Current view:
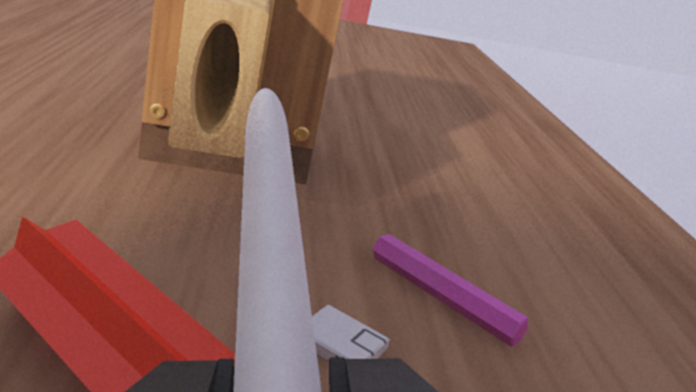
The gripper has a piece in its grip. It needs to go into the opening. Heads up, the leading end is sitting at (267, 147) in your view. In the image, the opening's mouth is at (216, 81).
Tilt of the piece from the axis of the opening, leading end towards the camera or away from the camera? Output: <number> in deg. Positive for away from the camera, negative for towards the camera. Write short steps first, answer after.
If it were straight, the piece would be seen about 22° from end-on
It's seen about 22° from end-on
Its rear end leans 22 - 22 = 0°
Answer: 0
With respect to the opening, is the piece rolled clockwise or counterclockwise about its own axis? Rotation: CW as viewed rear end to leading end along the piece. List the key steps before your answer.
Across its leading end, its midline runs from (245, 148) to (289, 146)
Matched to the opening, that would run from (245, 144) to (288, 150)
So it's rolled about 11° counterclockwise
Answer: Counterclockwise
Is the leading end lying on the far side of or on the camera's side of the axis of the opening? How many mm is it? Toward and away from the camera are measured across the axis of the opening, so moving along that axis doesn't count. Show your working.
Leading end at (267, 147), opening at (216, 81)
Gap along the axis ≈ 15.7 mm
Pushed straight in, it lands at (268, 125)
Its miss has a component of 35.6 px away from the camera
Scale that way ≈ 3.56 px/mm
Offset = 35.6 / 3.56 = 10.0 mm
Answer: Far side, 10.0 mm
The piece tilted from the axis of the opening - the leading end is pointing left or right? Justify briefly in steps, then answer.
Leading end at (267, 147)
50 mm back along its center line: (271, 253)
If it were straight, that would be at (263, 251)
The difference has a component of 8.6 px right
At about 5.64 px/mm, that's 8.6 / 5.64 = 1.5 mm
Its rear end leans asin(1.5 / 50) = 2° that way, so its leading end points left
Answer: Left
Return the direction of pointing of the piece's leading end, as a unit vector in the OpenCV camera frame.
[-0.05, -0.35, 0.94]
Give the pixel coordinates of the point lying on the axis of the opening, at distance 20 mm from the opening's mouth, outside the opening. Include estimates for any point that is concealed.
(209, 104)
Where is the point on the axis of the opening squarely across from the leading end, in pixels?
(211, 99)
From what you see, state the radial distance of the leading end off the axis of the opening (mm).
18.5 mm
